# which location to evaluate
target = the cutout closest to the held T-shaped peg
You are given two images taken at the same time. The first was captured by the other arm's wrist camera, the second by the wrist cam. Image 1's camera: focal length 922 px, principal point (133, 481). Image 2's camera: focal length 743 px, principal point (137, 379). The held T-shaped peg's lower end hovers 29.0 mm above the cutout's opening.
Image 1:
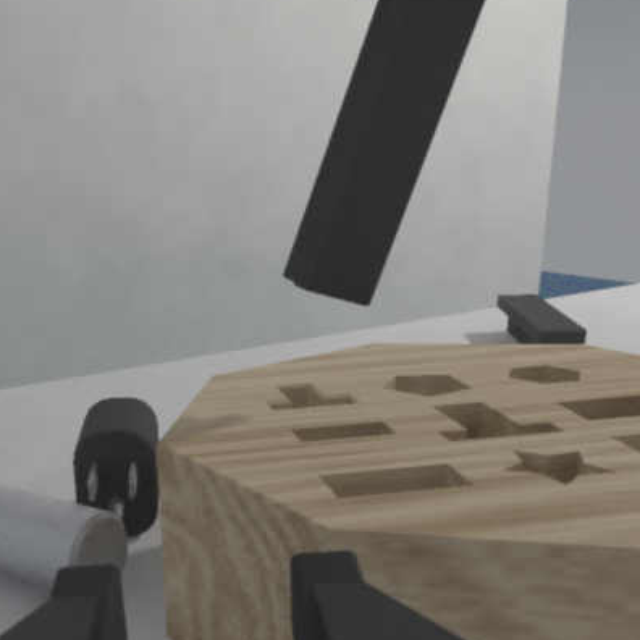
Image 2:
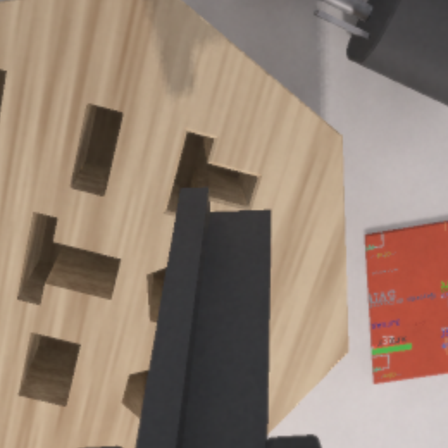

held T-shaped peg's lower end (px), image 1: (314, 289)
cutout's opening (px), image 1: (304, 394)
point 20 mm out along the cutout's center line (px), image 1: (304, 325)
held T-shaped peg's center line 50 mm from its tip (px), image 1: (381, 102)
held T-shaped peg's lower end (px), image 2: (227, 223)
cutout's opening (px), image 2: (215, 182)
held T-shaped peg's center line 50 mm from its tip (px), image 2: (215, 360)
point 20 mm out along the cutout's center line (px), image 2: (218, 198)
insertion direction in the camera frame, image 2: [0.05, -0.44, 0.89]
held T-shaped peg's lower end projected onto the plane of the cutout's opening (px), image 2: (221, 197)
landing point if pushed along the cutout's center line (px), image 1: (313, 391)

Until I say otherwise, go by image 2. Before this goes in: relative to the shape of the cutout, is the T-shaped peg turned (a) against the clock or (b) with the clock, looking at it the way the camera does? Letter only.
a

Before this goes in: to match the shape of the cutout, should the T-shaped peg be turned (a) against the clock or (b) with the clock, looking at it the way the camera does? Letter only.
b

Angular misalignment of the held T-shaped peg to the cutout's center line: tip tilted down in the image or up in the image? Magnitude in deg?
up, 19 deg

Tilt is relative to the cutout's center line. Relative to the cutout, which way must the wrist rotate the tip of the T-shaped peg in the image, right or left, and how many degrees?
Left, 5 degrees

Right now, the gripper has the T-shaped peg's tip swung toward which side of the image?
Right

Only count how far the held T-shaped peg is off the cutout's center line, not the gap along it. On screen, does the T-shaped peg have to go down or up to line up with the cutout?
Up

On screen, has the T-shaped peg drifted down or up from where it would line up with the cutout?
Down

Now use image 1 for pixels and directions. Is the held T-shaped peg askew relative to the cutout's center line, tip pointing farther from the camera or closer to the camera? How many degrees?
closer, 5 deg

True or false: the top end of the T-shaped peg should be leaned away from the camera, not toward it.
False
